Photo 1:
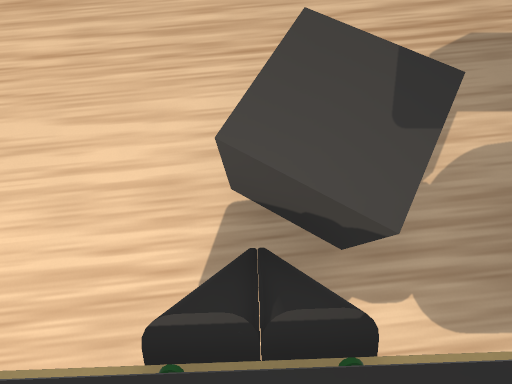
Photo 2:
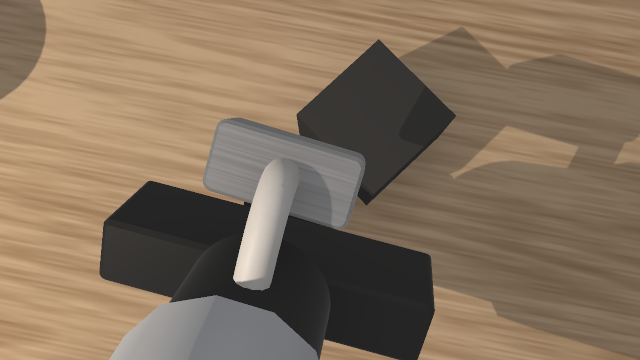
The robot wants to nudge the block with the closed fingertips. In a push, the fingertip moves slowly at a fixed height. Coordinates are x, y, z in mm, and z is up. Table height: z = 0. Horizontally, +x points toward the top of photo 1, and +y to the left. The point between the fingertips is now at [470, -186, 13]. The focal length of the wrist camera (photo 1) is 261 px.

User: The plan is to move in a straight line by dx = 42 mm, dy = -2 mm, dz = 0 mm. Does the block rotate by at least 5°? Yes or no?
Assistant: Yes

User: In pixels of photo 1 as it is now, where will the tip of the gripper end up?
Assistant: [262, 173]

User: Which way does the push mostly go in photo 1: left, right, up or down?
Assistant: up
